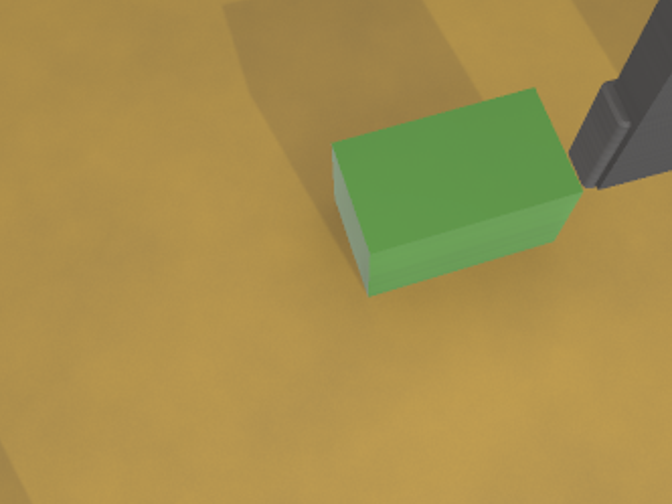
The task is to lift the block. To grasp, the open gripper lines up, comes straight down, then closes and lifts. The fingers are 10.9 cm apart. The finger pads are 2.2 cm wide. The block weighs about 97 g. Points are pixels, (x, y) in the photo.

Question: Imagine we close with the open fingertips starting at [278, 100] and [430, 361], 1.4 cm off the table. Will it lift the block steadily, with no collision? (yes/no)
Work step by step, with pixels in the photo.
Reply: Way in: clear.
The fingers overlap it by 2.5 cm from their tips.
Width at the pads: 4.1 cm
Once gripped, the pads press on it about 5° from head-on.
Weight: about 97 g
Center of mass: [449, 195], 3.1 cm horizontally from the middle of where it's gripped
The pads can hold that.
Answer: yes
